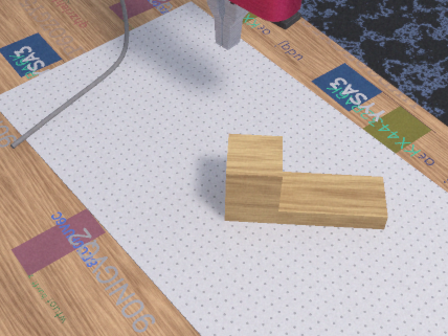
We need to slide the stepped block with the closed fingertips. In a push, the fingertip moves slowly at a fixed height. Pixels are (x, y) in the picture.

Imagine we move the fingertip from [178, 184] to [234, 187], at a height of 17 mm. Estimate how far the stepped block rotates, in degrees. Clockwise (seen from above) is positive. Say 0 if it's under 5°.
0

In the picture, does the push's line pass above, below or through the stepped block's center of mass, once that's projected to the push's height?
Through it

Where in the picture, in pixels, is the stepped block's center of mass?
[281, 186]
